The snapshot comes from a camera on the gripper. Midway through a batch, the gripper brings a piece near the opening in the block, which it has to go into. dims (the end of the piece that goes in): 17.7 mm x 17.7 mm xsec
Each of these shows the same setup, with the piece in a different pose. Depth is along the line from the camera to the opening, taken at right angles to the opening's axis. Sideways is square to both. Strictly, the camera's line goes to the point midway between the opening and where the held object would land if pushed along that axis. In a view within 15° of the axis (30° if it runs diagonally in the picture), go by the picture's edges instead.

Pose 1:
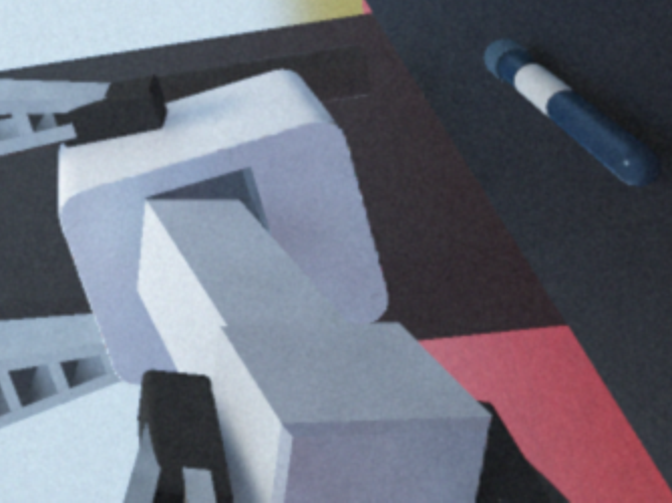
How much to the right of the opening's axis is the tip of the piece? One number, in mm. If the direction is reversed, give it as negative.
-5.3
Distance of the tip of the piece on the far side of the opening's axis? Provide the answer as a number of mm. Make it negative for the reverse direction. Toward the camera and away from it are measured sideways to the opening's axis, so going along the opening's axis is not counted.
0.1
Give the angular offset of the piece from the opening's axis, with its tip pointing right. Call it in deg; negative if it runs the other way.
-9.9
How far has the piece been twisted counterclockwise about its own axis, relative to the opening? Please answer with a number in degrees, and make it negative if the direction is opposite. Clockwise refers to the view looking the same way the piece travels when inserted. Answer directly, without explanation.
-22.5
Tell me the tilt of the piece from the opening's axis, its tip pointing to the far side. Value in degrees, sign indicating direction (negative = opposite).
-0.1
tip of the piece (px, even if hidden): (187,243)

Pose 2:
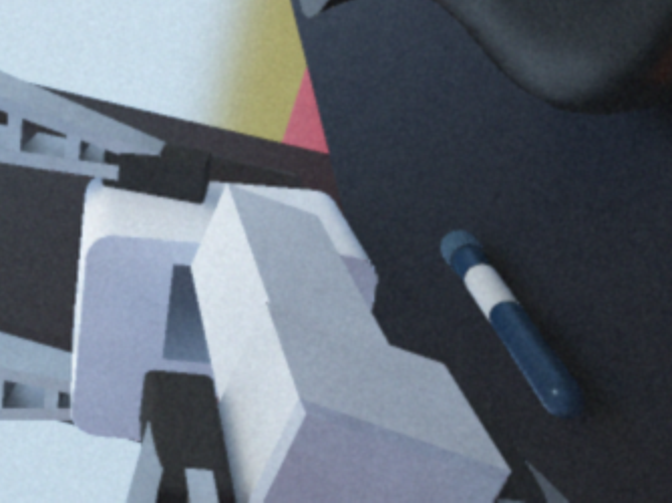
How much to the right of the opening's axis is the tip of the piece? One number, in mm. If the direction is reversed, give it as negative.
10.0
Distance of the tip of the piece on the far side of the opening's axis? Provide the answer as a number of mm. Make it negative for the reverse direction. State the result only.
-13.9
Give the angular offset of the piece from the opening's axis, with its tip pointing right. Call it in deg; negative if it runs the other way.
0.0
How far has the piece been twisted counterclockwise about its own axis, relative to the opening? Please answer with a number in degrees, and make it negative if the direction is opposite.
-15.4
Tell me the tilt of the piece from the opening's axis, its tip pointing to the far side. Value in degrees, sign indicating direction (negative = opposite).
0.0
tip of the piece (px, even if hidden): (253,239)

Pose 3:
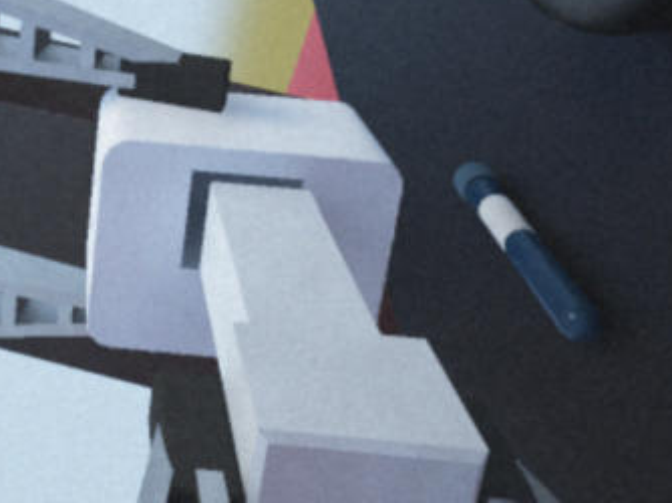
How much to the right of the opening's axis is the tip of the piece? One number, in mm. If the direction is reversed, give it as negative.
2.0
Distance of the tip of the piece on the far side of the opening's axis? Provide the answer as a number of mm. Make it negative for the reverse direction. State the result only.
1.3
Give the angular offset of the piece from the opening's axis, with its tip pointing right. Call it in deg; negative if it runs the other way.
0.0
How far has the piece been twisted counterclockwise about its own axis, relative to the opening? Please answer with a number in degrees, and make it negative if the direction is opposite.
0.0
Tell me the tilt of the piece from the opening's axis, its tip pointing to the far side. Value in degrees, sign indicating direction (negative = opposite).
0.0
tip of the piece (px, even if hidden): (253,228)

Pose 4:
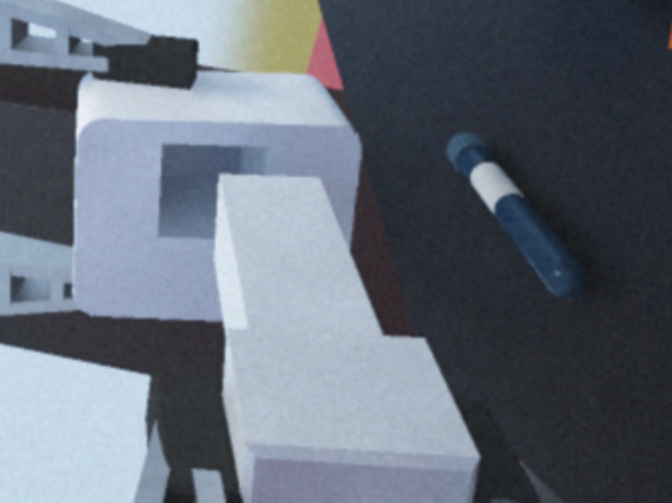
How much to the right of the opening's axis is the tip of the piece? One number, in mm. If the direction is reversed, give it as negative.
8.2
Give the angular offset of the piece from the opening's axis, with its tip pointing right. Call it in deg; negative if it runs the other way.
2.8
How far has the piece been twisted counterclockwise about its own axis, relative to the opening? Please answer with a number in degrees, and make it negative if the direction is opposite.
0.9
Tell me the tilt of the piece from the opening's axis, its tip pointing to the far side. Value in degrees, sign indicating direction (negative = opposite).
-2.0
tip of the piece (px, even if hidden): (265,217)

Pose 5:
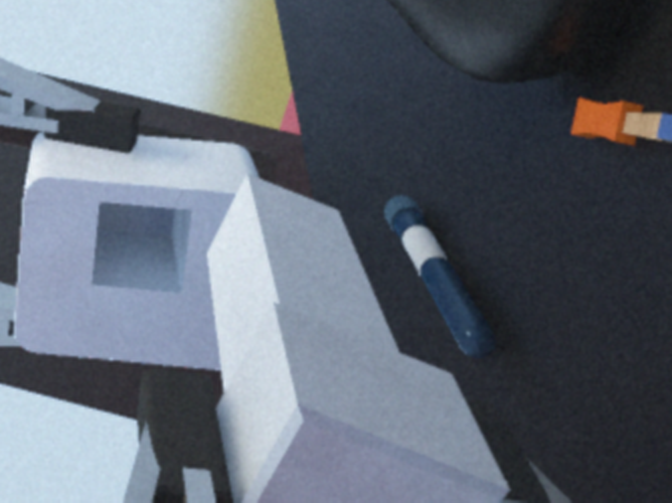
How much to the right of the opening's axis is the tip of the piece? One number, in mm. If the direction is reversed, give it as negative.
26.0
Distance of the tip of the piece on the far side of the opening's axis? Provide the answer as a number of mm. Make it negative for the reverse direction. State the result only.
-13.0
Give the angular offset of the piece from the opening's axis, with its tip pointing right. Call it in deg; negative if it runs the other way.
3.4
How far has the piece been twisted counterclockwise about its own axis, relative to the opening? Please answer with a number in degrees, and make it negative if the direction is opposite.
-17.2
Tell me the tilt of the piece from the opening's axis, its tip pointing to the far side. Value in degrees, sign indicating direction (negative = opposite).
-0.8
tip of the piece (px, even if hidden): (271,230)

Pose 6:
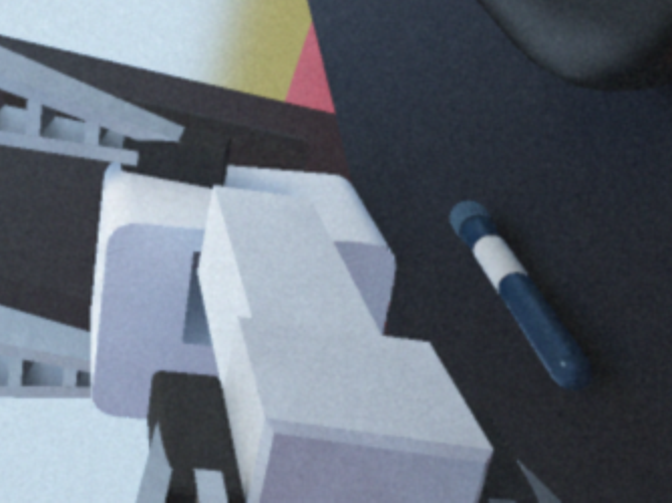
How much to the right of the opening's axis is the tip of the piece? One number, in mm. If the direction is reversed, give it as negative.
5.9
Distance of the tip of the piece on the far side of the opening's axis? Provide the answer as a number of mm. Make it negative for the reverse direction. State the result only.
-14.7
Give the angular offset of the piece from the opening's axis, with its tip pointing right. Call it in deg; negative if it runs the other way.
-0.5
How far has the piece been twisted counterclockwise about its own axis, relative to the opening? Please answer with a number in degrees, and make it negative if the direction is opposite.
-2.8
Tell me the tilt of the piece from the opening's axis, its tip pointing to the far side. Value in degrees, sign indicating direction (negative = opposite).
1.4
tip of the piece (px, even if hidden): (252,234)

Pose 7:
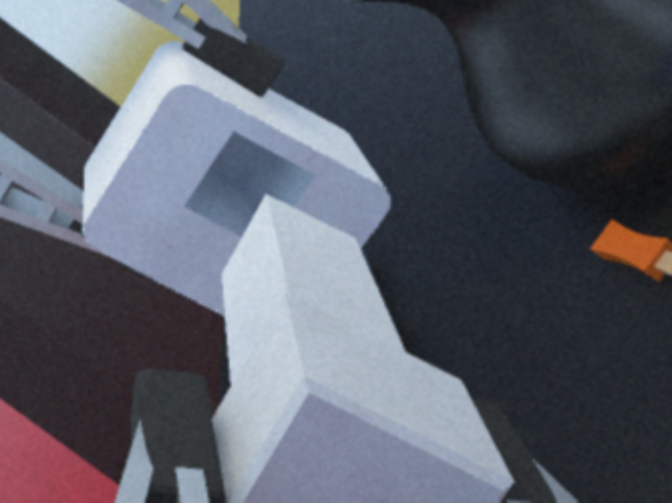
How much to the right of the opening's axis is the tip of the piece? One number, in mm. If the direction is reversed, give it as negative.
2.7
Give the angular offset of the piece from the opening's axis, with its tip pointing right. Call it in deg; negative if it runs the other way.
3.1
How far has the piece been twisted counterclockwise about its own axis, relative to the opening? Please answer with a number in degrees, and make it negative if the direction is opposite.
4.5
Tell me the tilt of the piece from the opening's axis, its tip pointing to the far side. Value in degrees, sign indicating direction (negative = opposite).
7.4
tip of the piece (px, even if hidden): (287,254)

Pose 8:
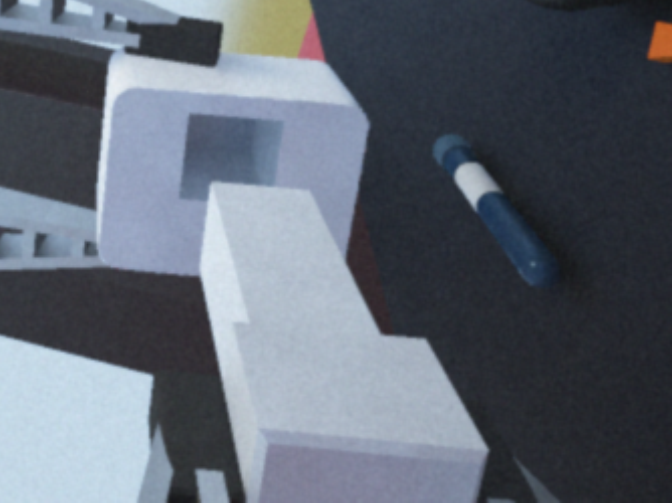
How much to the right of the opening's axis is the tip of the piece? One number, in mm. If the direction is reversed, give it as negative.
0.0
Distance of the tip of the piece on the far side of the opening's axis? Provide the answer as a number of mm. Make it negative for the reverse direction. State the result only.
0.0
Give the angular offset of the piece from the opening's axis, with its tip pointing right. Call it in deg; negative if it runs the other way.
0.0
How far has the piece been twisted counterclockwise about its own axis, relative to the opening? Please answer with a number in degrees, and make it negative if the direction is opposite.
0.0
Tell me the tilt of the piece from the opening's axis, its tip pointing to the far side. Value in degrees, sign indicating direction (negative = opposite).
0.0
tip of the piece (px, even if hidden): (253,228)
